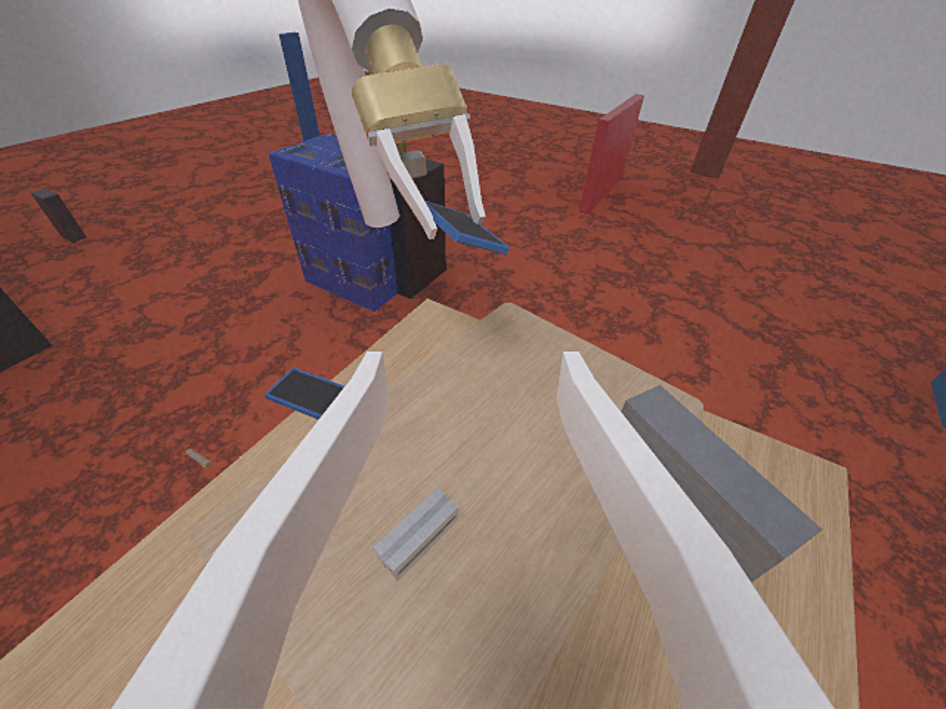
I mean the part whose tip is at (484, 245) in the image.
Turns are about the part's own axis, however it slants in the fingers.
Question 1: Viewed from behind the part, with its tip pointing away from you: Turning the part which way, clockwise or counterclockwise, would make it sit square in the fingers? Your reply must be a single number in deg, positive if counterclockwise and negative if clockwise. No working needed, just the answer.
-28
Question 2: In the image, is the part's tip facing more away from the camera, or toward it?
toward
